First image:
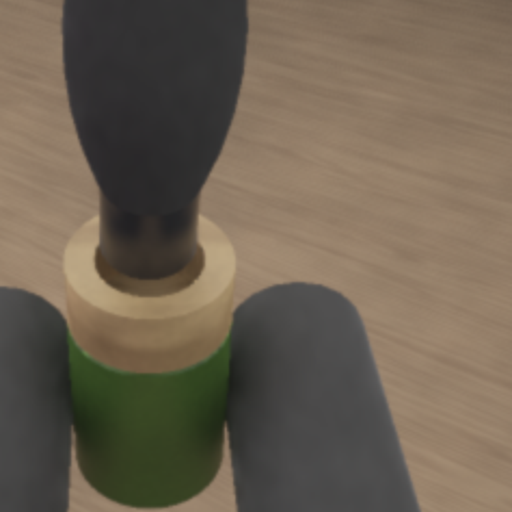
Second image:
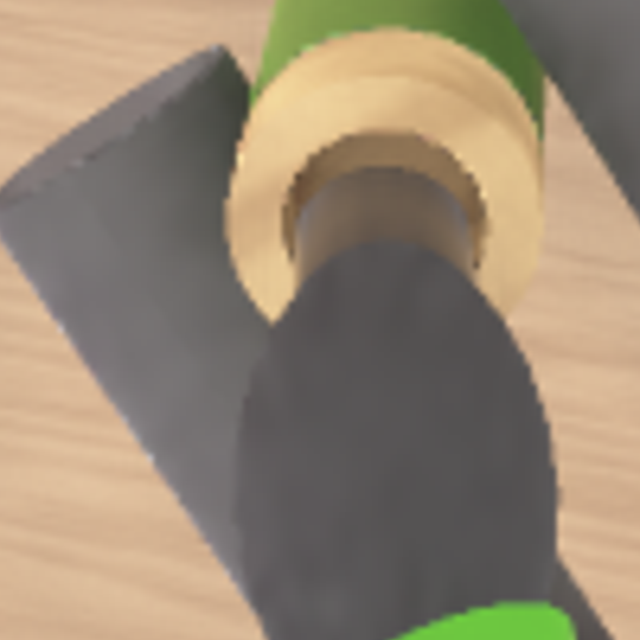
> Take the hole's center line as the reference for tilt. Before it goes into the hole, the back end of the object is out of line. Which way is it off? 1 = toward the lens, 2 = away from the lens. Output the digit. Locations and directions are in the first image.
1
